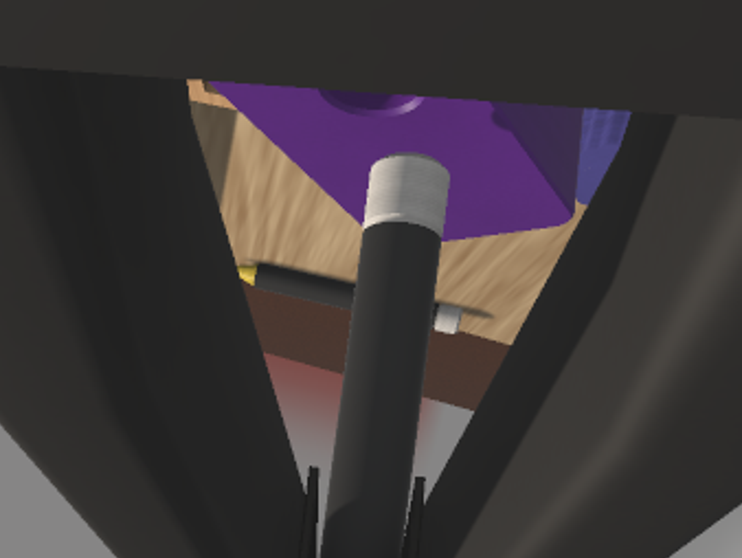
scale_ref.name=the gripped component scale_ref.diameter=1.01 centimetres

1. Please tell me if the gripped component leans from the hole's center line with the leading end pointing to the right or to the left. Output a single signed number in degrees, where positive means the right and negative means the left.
1.4
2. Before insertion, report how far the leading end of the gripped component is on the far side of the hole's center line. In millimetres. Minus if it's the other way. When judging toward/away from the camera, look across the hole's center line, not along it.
6
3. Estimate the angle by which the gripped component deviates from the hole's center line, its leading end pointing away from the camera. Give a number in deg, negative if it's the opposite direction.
-1.3
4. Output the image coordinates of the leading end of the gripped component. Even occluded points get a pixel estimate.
(411, 167)
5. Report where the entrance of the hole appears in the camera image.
(371, 88)
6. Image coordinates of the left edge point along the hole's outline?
(322, 85)
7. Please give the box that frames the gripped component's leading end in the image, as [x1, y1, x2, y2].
[379, 152, 442, 181]
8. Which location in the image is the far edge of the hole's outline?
(369, 114)
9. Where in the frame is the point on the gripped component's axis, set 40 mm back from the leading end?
(371, 474)
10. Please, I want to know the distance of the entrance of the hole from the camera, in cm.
17.3 cm
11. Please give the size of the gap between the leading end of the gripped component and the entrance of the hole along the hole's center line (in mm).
7 mm
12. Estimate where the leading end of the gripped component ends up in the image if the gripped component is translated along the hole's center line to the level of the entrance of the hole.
(416, 116)
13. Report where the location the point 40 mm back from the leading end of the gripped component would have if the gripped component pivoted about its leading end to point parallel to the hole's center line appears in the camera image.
(379, 474)
